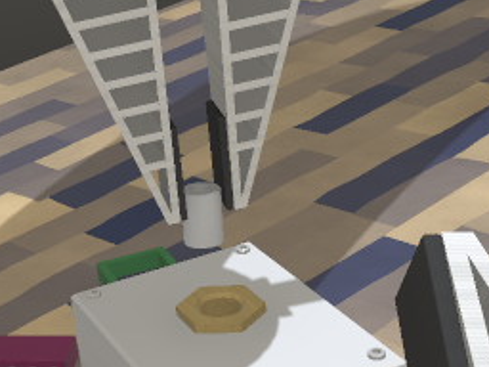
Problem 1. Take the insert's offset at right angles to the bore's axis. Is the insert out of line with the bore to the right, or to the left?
left
